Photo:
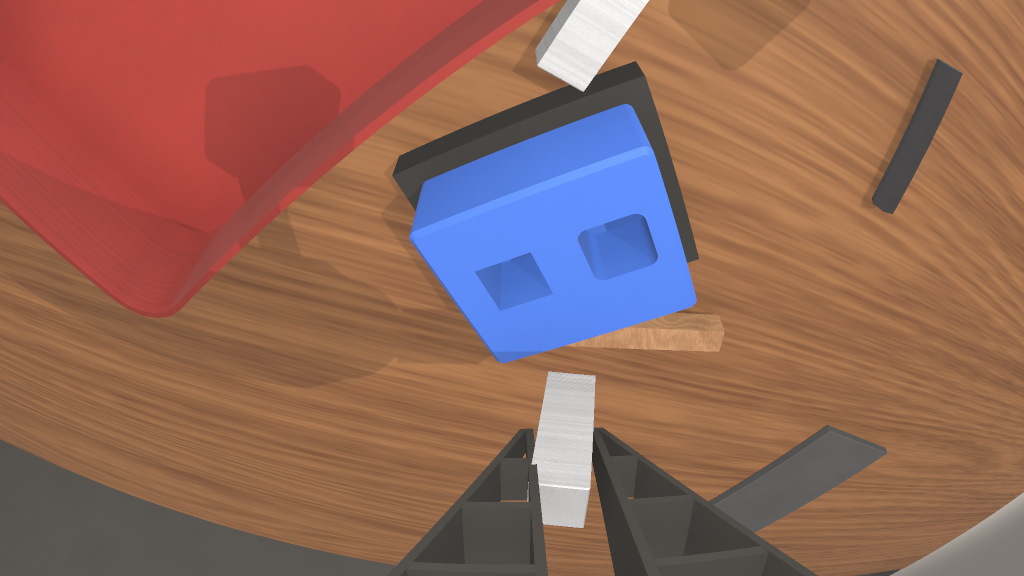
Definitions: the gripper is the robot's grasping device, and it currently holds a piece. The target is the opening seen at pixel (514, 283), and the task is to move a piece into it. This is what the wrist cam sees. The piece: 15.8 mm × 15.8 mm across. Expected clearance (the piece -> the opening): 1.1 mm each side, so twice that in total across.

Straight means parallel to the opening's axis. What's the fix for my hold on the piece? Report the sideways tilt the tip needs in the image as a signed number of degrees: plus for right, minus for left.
-7°
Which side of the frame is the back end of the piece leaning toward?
Left
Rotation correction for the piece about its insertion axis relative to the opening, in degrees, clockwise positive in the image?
-24
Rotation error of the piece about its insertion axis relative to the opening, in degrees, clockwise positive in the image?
+24
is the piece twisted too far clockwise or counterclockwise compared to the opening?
clockwise
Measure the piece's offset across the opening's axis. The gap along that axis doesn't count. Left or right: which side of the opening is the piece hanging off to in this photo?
right
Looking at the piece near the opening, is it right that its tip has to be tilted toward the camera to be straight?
Yes
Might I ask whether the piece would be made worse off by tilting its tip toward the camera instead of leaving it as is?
No
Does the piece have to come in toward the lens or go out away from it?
in
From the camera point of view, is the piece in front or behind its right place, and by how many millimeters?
Behind, 41 mm
